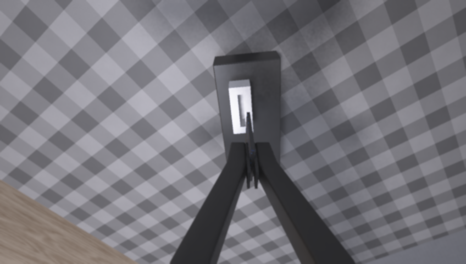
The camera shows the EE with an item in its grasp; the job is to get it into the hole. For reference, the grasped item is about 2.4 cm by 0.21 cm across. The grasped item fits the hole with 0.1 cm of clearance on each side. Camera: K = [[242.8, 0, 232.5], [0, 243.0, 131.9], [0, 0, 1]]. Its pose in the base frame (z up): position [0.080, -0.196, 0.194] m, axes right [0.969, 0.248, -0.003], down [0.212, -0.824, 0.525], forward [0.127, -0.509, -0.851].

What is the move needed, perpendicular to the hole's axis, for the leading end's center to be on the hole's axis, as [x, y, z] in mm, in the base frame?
[-2.2, -2.9, 0.0]
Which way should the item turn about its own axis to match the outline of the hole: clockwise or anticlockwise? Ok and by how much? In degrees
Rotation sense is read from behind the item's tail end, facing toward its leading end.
Anticlockwise, 6 degrees
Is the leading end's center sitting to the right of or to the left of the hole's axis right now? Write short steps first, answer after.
Leading end at x=247, y=127, hole at x=241, y=111
Gap along the axis ≈ 26.5 mm
Pushed straight in, it lands at x=245, y=108
Its miss has a component of 4.3 px to the right
Scale that way ≈ 1.4 px/mm
Offset = 4.3 / 1.4 = 3.1 mm
=> Right
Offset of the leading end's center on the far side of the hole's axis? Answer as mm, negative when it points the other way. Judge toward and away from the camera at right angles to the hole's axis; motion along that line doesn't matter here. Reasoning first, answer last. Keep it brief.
Leading end at x=247, y=127, hole at x=241, y=111
Gap along the axis ≈ 26.5 mm
Pushed straight in, it lands at x=245, y=108
Its miss has a component of 2.5 px nearer to the camera
Scale that way ≈ 1.26 px/mm
Offset = 2.5 / 1.26 = 2.0 mm
=> -2.0
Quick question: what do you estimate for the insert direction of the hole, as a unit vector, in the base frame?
[0.00, 0.00, -1.00]
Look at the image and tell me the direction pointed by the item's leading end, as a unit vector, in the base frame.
[-0.07, 0.15, -0.99]
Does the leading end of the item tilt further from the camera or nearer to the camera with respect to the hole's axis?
Nearer
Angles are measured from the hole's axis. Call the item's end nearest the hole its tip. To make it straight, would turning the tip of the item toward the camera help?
No
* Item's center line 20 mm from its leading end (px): x=250, y=150
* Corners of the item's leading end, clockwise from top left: x=246, y=111, x=250, y=111, x=248, y=141, x=245, y=141
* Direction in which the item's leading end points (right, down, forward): [-0.03, -0.66, 0.75]
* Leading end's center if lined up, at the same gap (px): x=242, y=130
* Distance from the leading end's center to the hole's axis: 3.7 mm
